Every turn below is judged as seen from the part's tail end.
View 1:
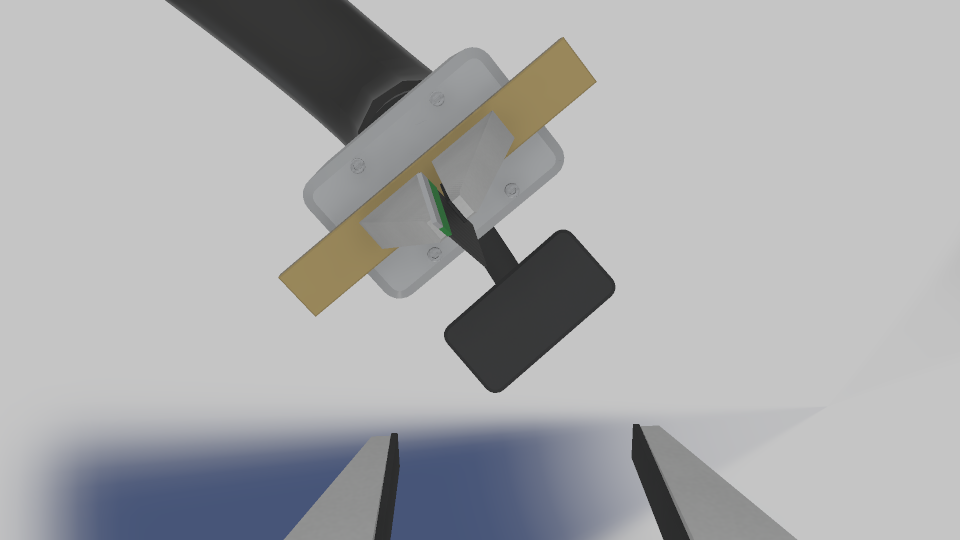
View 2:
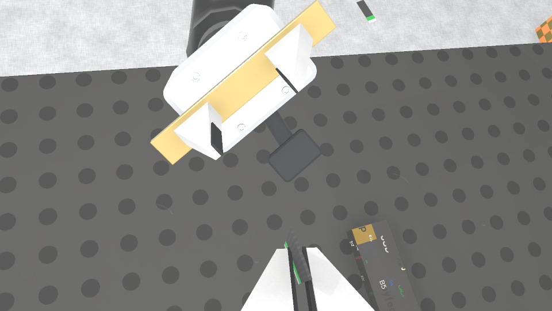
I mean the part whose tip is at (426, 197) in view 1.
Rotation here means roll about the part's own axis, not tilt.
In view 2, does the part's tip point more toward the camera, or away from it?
away

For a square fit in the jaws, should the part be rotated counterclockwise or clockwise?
clockwise
